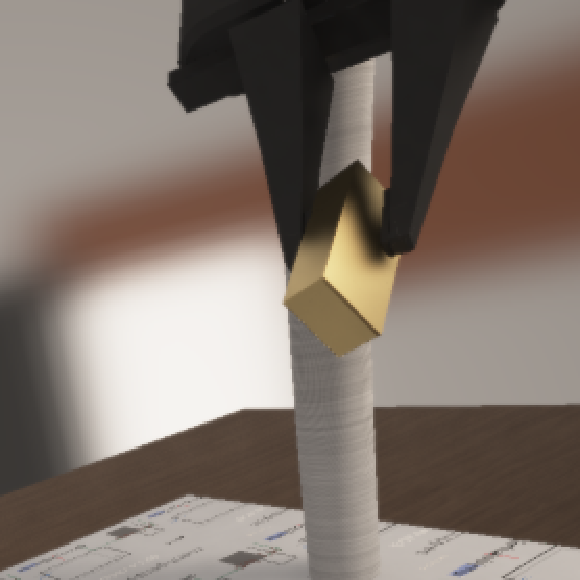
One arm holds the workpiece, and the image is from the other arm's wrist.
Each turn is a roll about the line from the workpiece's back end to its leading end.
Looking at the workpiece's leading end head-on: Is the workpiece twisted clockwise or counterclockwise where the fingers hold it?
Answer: counterclockwise

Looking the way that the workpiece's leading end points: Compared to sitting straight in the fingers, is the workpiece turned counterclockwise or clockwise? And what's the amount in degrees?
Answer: clockwise, 25°

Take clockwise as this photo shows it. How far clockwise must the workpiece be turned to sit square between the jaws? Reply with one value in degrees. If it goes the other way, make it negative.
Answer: 25

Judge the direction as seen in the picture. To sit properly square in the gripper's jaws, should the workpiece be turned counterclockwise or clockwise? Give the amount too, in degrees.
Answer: clockwise, 25°
